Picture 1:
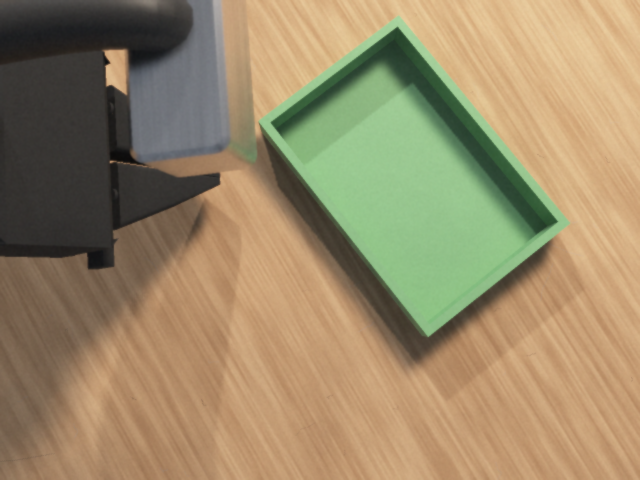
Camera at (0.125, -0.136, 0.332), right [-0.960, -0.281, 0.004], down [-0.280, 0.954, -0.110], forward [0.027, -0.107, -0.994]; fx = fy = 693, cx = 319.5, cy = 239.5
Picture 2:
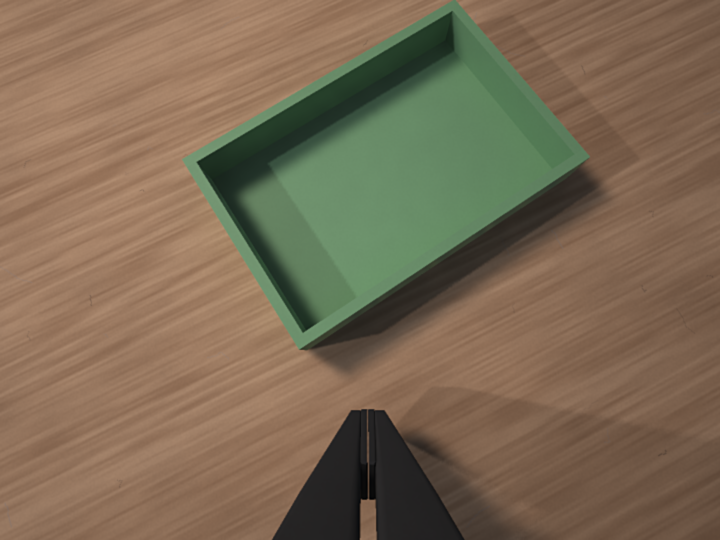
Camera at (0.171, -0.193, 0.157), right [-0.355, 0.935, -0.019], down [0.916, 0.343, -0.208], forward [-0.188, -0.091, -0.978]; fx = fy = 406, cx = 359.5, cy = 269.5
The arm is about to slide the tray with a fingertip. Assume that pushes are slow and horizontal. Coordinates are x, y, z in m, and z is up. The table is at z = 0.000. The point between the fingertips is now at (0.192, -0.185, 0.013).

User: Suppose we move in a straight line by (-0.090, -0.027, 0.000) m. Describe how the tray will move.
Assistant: It slides, and turns clockwise by about 15° (seen from above).

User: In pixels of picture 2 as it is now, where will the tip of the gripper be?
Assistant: (383, 166)
